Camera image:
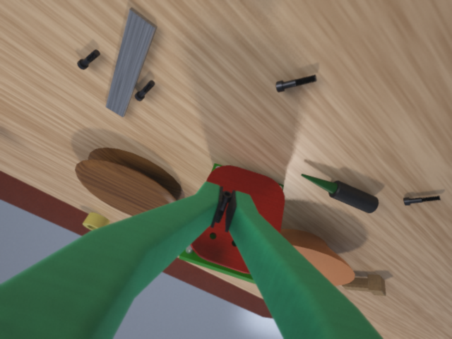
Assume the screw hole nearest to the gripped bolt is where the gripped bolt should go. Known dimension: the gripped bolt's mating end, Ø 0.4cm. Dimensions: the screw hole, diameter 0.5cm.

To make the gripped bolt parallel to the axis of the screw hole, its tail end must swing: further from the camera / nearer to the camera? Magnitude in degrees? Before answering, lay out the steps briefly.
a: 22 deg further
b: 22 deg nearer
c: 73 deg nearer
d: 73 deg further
Leading end at [217, 220]
20 mm back along its center line: [226, 196]
If it were straight, that would be at [221, 206]
The difference has a component of 12.4 px further from the camera
At about 1.65 px/mm, that's 12.4 / 1.65 = 7.5 mm
Its tail end leans asin(7.5 / 20) = 22° that way, so its leading end points nearer to the camera
Final answer: b
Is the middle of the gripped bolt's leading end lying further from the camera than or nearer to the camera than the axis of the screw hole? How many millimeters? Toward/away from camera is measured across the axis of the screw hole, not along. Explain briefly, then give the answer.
Leading end at [217, 220], screw hole at [213, 235]
Gap along the axis ≈ 31.6 mm
Pushed straight in, it lands at [211, 238]
Its miss has a component of 2.4 px nearer to the camera
Scale that way ≈ 1.4 px/mm
Offset = 2.4 / 1.4 = 1.7 mm
Final answer: nearer, 1.7 mm
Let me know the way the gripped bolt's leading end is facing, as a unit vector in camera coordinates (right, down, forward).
[-0.27, 0.79, 0.55]
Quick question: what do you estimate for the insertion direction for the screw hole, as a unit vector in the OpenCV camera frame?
[-0.15, 0.55, 0.82]
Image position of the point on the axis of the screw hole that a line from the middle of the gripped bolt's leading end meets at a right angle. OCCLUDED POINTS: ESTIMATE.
[218, 218]
